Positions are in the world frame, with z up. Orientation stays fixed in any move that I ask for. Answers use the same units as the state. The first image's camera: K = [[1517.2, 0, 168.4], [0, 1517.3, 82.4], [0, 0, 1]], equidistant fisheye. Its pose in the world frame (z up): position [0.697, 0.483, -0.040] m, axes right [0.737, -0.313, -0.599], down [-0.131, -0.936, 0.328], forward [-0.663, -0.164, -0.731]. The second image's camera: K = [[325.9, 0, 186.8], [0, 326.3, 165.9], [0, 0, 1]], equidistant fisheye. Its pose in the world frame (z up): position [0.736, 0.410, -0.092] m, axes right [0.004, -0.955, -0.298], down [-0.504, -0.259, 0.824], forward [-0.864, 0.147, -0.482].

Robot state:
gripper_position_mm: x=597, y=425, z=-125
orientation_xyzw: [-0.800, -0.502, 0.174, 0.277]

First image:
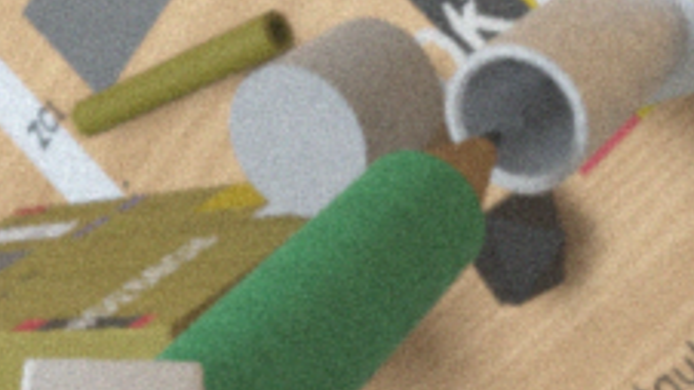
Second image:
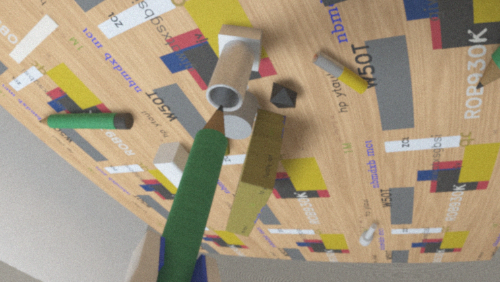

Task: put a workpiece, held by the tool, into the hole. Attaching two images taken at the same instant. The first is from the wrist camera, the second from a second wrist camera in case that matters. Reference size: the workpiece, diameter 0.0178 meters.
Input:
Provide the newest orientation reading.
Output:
[-0.800, -0.502, 0.174, 0.277]
